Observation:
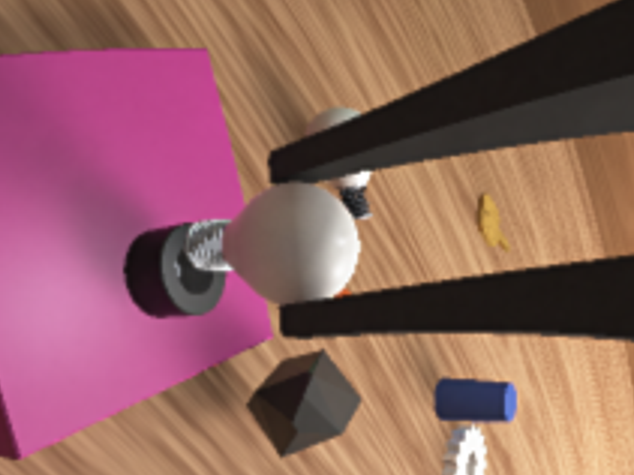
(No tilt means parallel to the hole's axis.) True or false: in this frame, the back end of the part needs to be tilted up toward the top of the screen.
True
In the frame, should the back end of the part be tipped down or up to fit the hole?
up
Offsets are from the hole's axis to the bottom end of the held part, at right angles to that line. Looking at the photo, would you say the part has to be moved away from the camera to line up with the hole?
No
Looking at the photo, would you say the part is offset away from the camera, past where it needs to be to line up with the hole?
Yes
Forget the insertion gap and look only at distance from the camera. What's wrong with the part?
Too far from the camera.
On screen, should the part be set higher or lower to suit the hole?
lower
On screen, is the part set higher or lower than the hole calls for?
higher
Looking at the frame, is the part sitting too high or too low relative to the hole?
Too high
